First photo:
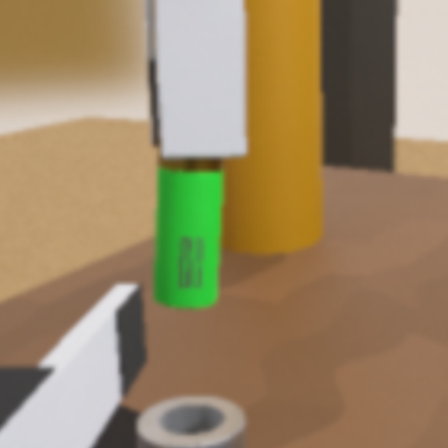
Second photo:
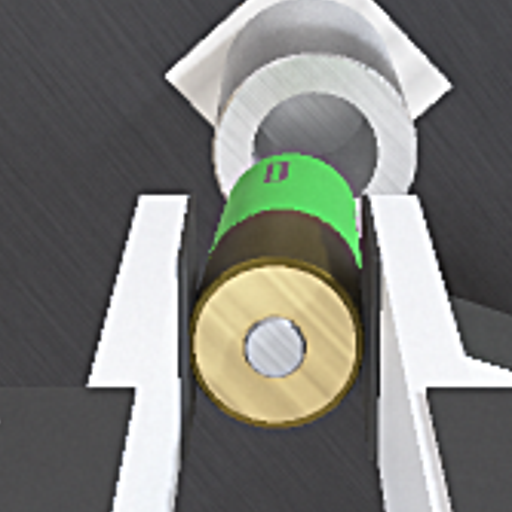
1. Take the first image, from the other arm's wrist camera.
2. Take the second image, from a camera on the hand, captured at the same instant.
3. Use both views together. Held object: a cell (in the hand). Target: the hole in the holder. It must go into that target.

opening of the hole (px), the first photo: [191, 419]
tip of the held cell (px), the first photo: [185, 300]
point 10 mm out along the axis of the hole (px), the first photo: [190, 380]
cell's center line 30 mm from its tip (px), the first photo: [190, 169]
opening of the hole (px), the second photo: [315, 153]
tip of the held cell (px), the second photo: [290, 218]
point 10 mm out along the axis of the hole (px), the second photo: [317, 174]
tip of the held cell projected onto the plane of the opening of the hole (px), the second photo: [288, 153]
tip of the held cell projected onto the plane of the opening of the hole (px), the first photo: [189, 412]
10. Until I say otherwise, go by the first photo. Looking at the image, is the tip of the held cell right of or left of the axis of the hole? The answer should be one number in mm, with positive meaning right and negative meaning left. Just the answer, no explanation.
-0.5
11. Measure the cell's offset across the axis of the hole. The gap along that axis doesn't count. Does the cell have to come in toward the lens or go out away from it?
in
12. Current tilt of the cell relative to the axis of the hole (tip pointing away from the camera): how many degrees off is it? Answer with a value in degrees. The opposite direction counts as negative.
-2.6
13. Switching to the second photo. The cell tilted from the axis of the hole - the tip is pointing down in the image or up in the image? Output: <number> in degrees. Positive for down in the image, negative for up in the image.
4.7
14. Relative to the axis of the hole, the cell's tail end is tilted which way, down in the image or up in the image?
up
